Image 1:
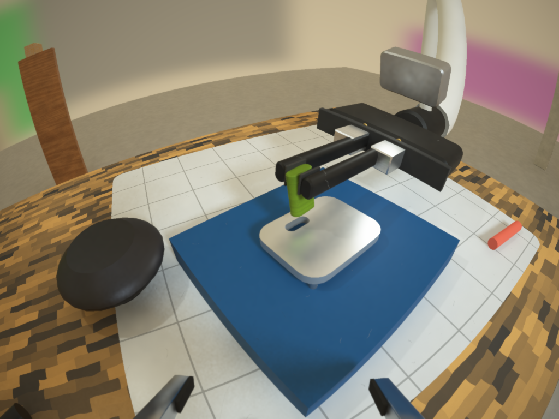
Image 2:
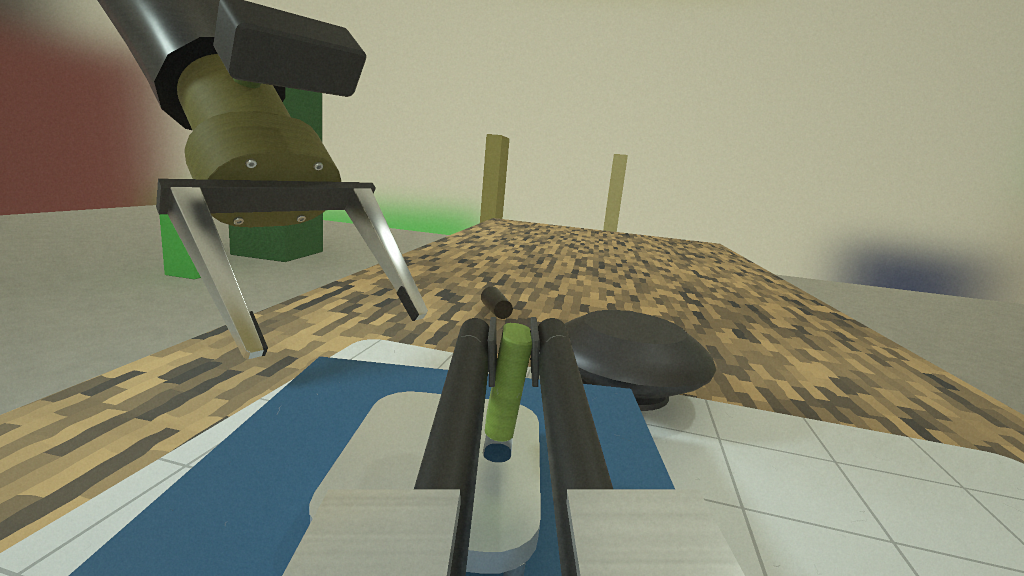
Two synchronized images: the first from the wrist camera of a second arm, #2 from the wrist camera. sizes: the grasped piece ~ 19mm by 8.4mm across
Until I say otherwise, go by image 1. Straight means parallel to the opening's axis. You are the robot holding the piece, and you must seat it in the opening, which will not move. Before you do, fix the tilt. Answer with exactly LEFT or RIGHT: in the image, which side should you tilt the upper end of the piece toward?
RIGHT
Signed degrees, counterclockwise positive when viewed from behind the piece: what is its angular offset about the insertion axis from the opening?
+2.5
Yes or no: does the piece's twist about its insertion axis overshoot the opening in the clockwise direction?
No
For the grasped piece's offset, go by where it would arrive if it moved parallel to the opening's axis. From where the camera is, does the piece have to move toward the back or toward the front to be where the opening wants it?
front
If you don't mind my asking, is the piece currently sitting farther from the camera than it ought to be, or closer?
farther
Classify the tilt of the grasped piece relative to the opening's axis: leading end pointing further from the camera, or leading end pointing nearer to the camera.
Nearer
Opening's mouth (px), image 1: (297, 223)
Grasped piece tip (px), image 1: (302, 210)
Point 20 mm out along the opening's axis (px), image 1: (297, 198)
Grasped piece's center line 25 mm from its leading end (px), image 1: (299, 176)
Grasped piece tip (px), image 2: (499, 425)
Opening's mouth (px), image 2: (498, 443)
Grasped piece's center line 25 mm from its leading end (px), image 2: (514, 347)
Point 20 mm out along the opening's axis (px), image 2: (503, 385)
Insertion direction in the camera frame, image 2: [-0.09, 0.97, 0.24]
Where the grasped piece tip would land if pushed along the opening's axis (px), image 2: (496, 452)
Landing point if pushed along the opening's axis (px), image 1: (302, 220)
